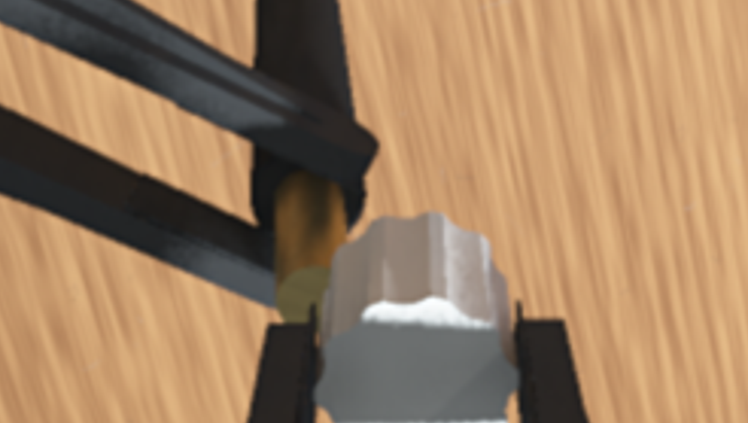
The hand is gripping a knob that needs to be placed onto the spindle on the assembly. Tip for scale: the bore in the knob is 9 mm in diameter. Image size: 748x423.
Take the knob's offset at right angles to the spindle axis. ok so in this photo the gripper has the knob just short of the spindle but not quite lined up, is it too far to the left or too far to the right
too far to the right
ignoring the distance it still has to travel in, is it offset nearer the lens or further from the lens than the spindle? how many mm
nearer the lens, 3 mm
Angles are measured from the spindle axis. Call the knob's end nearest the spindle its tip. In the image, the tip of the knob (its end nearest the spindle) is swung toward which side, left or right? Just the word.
right
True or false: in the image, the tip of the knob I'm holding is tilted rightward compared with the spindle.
True
